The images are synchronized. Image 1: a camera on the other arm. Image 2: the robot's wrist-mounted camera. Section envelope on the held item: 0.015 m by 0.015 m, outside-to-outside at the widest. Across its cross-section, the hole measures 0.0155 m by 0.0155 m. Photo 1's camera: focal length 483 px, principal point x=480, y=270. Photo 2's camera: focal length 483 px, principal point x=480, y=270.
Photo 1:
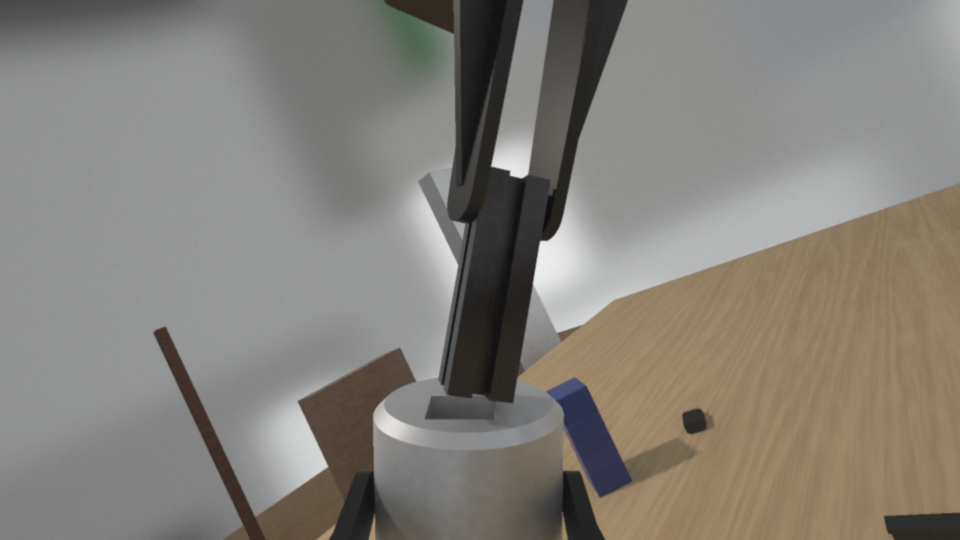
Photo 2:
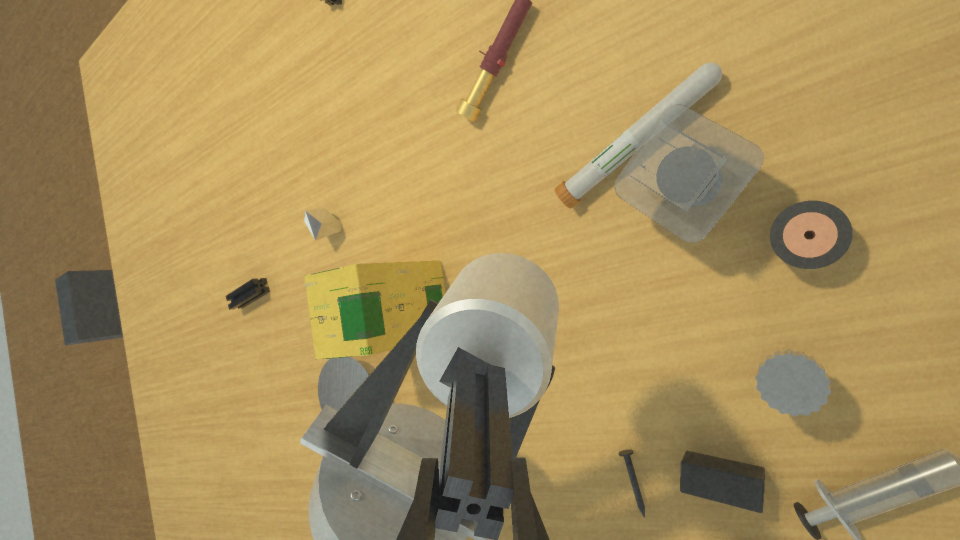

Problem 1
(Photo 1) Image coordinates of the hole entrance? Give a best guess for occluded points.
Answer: x=461, y=406
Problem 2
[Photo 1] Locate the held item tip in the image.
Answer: x=473, y=391
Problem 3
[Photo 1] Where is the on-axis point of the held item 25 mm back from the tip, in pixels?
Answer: x=491, y=285
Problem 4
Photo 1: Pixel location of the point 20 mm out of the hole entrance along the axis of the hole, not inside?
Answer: x=461, y=320
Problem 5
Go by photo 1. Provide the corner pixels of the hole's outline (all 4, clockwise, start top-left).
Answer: x=431, y=395, x=494, y=395, x=496, y=419, x=424, y=419
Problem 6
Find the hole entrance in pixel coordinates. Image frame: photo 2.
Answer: x=469, y=375
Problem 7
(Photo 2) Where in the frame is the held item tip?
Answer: x=476, y=382
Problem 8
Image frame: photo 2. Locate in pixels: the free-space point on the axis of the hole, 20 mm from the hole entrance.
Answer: x=453, y=413
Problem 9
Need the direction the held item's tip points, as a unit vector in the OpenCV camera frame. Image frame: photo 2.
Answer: [0.00, -0.33, 0.94]
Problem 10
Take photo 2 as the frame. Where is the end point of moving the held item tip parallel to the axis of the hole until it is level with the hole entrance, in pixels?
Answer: x=478, y=377
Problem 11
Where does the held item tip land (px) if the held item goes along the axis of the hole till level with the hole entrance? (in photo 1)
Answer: x=473, y=404
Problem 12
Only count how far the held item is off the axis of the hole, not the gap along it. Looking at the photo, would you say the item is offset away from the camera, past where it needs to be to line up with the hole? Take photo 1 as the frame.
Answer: Yes
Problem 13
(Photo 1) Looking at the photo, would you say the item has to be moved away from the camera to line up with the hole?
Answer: No
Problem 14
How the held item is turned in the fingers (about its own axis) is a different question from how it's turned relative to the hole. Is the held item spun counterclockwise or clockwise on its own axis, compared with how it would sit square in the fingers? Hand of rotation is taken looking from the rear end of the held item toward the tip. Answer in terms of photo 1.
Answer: Clockwise
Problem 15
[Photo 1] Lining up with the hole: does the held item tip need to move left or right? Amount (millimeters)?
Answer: Left, 2.8 mm
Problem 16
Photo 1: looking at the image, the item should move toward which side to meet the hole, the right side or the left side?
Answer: the left side
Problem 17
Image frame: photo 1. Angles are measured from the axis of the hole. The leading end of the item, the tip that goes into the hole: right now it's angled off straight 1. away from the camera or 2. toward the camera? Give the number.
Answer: 2
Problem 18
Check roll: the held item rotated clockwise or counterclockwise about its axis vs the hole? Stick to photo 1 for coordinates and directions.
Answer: Counterclockwise
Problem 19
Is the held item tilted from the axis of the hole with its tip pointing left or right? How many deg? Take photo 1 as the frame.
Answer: Left, 9.9°
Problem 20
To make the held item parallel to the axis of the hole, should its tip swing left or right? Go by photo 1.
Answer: Right
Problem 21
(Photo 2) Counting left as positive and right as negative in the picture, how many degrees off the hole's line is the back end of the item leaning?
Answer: -10.5°
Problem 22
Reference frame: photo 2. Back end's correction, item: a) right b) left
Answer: b
